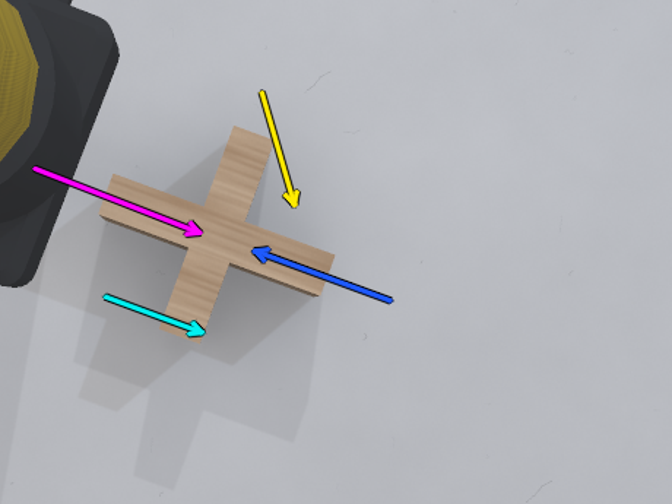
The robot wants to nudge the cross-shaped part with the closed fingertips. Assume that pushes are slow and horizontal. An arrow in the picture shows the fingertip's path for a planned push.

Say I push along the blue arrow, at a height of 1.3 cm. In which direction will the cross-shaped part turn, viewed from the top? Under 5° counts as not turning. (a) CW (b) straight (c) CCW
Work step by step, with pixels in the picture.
The push goes from (390, 300) to (255, 251).
In the picture, it goes mostly left.
The center of mass is at (216, 237).
The push's line passes through the center of mass.
Pushing left, through the center of mass, slides it with almost no turn.
Answer: b
